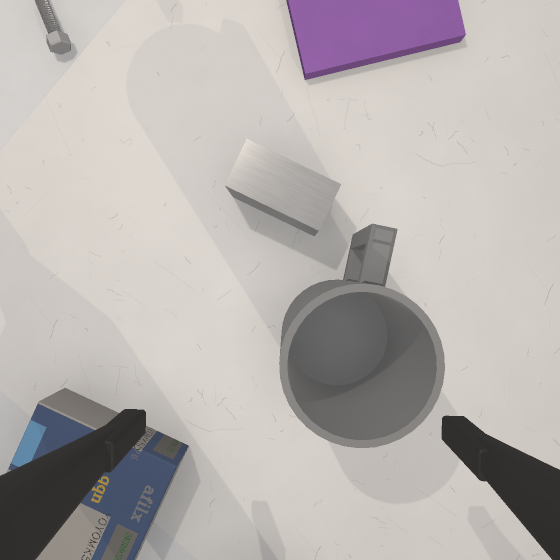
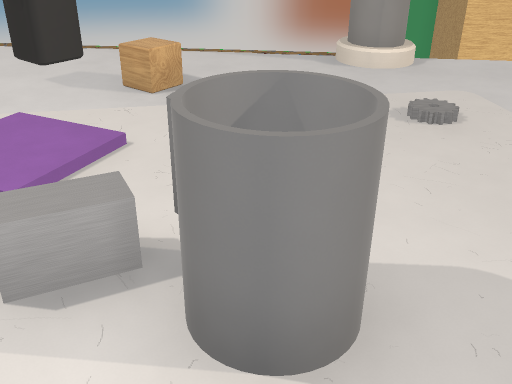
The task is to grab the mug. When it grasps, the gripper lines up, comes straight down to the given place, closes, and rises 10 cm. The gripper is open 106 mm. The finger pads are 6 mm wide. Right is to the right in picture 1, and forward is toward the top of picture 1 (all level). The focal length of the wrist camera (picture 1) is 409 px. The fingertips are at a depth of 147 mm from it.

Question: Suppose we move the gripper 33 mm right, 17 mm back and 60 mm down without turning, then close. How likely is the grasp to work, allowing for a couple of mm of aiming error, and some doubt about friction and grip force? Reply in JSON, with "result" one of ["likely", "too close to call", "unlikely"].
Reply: {"result": "unlikely"}

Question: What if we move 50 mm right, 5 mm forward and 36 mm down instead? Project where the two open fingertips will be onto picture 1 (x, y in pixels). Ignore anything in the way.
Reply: [284, 382] and [522, 387]

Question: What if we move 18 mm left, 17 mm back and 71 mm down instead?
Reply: [158, 405] and [356, 409]

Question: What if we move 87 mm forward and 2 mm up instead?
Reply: [142, 179] and [445, 183]
